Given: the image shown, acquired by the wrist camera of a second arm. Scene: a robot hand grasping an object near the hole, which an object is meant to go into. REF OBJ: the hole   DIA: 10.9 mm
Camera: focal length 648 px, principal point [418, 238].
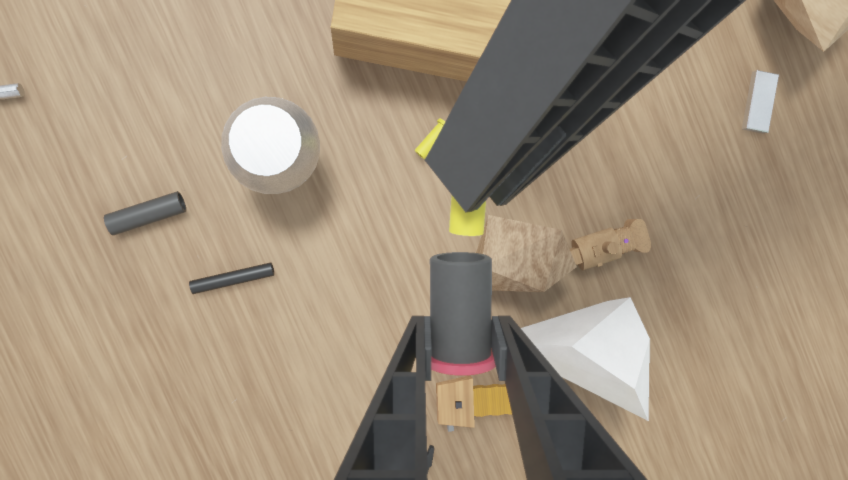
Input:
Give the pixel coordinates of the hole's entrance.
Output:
[460, 257]

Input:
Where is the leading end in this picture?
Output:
[466, 232]

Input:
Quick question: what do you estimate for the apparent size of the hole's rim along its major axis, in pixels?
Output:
48

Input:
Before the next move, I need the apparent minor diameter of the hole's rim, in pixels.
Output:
9

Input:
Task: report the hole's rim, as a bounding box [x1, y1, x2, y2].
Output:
[436, 252, 484, 262]

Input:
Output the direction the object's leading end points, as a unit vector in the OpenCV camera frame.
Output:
[-0.06, 0.98, 0.20]

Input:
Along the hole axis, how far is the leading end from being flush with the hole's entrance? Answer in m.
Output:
0.0044 m

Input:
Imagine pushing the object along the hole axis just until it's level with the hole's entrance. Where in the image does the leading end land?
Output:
[466, 250]

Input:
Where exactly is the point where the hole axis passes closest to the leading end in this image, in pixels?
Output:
[460, 238]

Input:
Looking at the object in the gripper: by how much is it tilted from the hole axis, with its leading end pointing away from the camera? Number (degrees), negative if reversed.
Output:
2

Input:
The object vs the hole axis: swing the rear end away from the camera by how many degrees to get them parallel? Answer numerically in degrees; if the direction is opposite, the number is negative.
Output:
2

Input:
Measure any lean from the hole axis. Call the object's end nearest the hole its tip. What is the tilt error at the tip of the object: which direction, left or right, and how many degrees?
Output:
Left, 4°

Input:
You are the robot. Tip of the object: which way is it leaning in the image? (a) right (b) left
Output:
b

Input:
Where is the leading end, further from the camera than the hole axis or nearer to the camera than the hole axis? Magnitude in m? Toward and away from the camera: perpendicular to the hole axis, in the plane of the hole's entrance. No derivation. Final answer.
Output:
0.0085 m further
